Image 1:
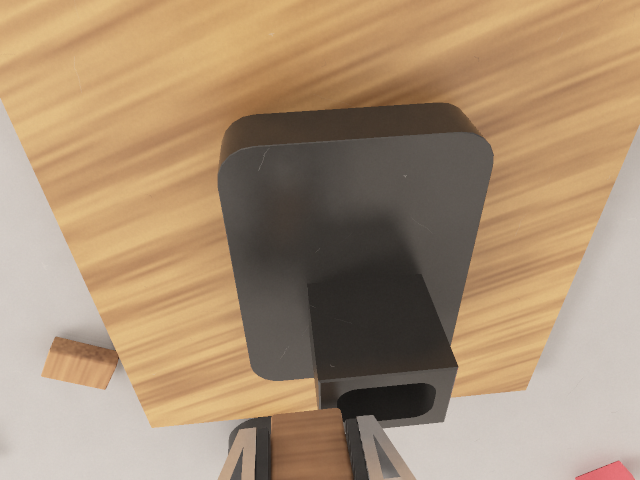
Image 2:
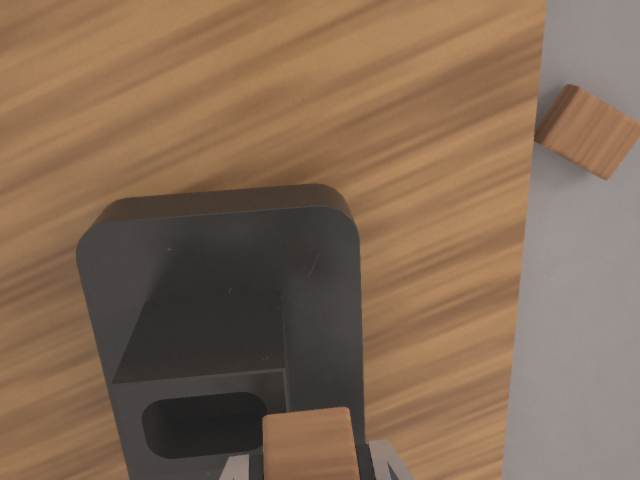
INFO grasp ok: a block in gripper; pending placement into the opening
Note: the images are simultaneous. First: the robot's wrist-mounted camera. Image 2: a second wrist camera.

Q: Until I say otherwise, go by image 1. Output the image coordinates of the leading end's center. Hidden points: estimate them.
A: (306, 422)

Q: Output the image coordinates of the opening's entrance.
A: (386, 404)

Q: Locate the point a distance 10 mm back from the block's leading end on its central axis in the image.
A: (309, 458)

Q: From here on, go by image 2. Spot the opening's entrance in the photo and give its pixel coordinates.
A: (206, 426)

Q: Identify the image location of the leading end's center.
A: (306, 419)

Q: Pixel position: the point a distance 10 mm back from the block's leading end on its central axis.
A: (311, 475)

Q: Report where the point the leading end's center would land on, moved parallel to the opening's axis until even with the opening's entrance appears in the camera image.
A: (305, 412)

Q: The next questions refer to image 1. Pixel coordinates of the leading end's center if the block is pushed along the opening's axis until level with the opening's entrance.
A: (305, 414)

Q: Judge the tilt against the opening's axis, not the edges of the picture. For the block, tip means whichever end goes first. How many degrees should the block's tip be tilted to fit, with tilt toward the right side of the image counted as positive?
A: 2°

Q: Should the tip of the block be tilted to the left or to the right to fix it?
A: The tip should be tilted to the right.

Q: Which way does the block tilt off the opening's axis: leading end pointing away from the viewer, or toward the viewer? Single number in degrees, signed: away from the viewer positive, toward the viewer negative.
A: 18

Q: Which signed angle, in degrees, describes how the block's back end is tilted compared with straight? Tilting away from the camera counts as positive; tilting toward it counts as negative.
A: -18°

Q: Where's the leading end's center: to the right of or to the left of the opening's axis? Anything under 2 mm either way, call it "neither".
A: Left

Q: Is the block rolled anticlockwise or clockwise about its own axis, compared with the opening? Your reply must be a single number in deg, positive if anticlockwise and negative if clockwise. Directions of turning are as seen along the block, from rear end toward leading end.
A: 1

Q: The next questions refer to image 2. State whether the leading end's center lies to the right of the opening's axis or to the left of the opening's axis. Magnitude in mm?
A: 17.2 mm right

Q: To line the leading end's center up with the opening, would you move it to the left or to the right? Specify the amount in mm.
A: 17.2 mm left
